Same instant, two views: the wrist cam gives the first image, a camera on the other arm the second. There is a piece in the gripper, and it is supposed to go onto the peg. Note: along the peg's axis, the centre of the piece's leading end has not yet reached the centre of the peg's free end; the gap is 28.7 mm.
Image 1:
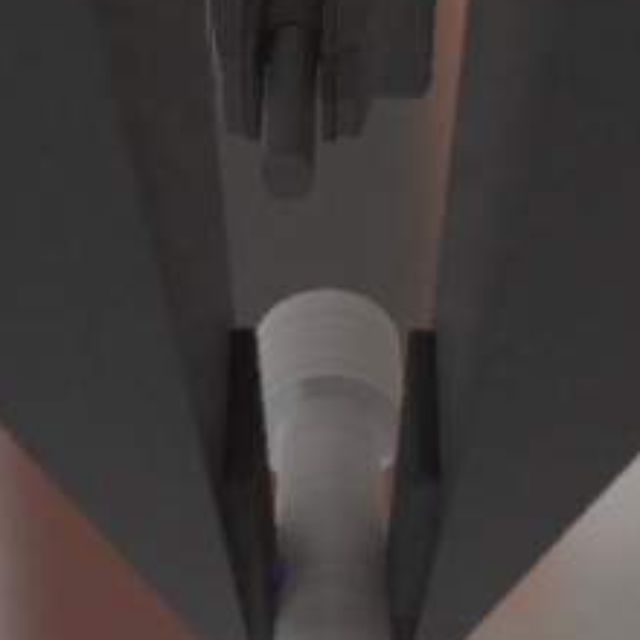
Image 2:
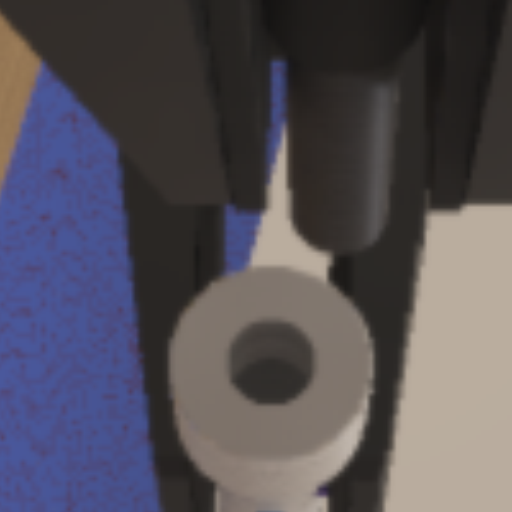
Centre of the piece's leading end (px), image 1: [326, 347]
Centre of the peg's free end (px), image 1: [287, 178]
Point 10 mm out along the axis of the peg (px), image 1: [285, 227]
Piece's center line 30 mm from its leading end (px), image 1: [331, 552]
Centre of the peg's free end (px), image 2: [338, 208]
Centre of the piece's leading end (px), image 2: [271, 362]
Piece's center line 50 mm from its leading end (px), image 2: [270, 495]
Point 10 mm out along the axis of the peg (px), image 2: [337, 258]
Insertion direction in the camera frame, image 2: [0.01, -0.36, -0.93]
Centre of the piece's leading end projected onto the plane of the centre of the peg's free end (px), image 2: [261, 238]
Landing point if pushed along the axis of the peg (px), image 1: [328, 193]
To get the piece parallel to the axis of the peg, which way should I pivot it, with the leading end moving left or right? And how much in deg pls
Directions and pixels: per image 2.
Left, 1°
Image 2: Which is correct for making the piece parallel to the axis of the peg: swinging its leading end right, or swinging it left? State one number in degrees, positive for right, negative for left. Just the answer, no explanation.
-1
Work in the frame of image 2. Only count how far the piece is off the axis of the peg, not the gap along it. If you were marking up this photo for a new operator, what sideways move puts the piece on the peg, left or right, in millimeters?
Right, 5.2 mm
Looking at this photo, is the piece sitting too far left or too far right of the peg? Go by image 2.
It's sitting too far left.
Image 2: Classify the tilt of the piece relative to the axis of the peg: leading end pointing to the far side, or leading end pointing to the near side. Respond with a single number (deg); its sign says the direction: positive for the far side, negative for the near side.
-1
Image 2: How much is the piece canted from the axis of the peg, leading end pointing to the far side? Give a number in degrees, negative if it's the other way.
-1
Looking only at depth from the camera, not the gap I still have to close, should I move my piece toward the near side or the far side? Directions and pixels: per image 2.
Toward the far side.
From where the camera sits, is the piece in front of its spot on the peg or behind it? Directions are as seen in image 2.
in front
